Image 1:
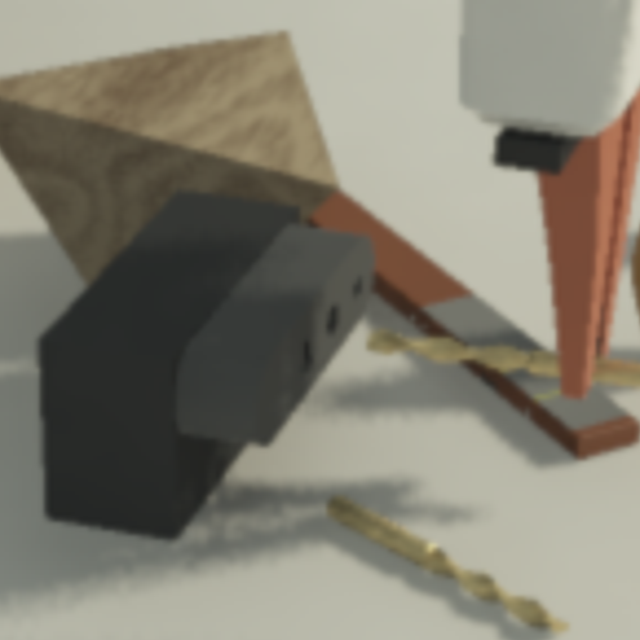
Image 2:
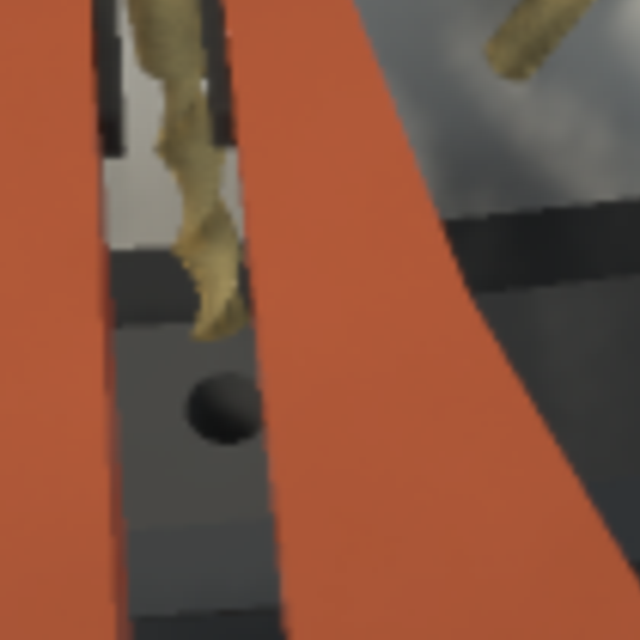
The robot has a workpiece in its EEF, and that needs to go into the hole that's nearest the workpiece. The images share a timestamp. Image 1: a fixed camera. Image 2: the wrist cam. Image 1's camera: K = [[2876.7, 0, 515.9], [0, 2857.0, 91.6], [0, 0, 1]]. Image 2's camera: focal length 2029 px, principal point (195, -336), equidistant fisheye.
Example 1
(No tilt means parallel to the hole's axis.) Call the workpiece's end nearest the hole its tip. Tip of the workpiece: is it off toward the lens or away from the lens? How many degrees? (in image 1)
Toward the lens, 3°
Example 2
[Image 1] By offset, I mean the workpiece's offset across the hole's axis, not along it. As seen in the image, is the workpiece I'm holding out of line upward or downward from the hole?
downward
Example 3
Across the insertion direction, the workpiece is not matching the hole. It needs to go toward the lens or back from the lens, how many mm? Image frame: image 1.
Toward the lens, 1.6 mm.
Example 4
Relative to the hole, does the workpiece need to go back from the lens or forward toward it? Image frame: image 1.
Forward toward the lens, 1.6 mm.
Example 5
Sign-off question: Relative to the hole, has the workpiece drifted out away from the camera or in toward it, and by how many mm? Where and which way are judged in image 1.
Out away from the camera, 1.6 mm
